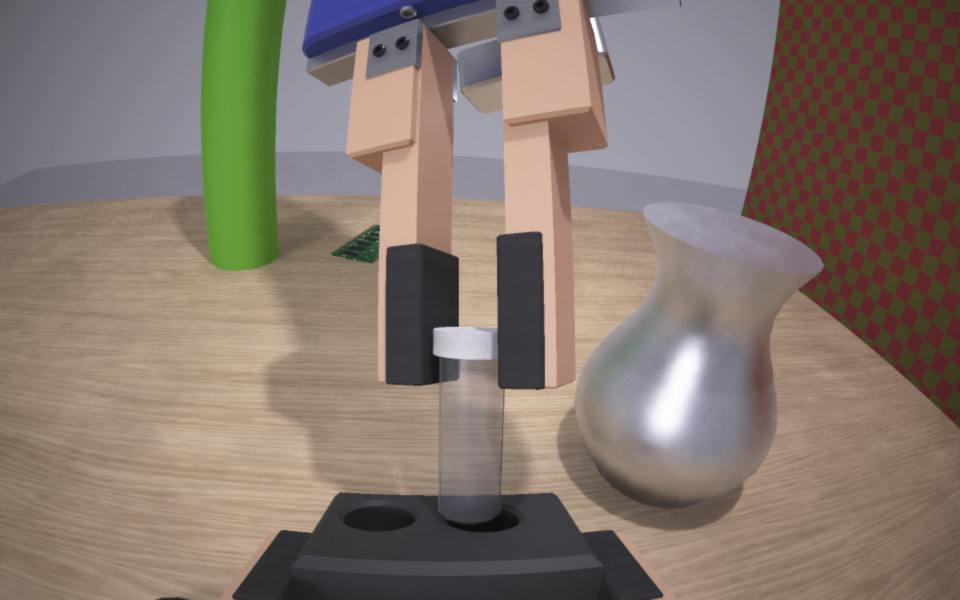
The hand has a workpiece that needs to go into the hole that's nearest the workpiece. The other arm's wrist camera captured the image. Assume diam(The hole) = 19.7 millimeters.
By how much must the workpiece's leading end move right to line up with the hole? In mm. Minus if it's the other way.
3.7
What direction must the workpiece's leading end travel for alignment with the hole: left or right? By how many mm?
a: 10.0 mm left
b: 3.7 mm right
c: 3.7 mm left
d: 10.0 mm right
b
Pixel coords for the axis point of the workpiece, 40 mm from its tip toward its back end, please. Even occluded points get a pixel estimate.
(472, 366)
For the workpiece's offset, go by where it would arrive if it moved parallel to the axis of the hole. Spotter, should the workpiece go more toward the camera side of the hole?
No
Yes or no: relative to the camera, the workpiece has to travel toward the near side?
No
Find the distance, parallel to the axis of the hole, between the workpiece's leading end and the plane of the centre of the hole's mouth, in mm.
2.0 mm
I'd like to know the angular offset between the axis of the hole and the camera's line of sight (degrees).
66.7 degrees
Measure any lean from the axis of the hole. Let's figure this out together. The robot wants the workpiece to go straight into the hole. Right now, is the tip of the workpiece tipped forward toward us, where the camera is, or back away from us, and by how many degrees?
Back away from us, 3.1 degrees.
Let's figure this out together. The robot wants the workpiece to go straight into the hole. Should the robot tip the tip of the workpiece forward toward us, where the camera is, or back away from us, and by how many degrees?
Forward toward us, 3.1 degrees.
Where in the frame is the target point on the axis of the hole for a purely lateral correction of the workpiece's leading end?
(482, 509)
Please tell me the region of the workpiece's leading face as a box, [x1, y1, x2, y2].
[441, 500, 497, 524]
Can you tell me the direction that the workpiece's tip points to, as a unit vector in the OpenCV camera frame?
[-0.03, 1.00, 0.01]
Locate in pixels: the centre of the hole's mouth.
(482, 515)
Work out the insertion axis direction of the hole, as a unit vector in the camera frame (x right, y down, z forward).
[-0.01, 1.00, -0.04]
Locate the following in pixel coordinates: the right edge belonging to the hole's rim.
(518, 515)
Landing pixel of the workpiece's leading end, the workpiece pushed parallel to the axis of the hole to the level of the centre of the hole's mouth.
(469, 518)
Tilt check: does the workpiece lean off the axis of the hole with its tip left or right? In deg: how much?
Left, 1.0 degrees
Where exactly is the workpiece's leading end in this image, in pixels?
(469, 512)
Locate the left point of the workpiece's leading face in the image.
(441, 511)
